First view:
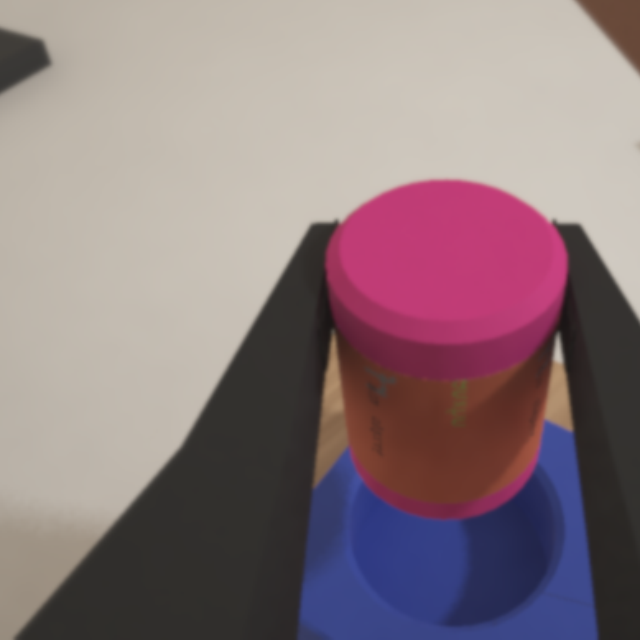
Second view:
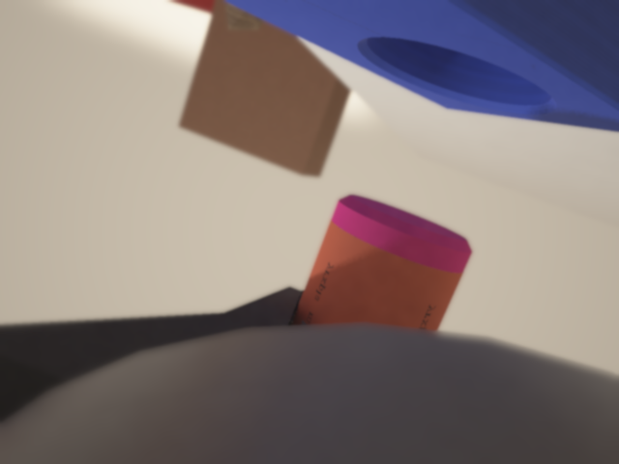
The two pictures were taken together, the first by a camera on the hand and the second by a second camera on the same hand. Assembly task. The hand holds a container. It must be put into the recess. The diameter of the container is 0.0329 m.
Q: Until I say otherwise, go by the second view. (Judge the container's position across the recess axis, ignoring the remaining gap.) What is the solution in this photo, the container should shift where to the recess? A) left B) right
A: A
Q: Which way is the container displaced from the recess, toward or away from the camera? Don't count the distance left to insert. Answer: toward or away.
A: toward
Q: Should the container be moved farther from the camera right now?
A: Yes
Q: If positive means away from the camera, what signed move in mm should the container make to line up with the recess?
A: +3.1 mm
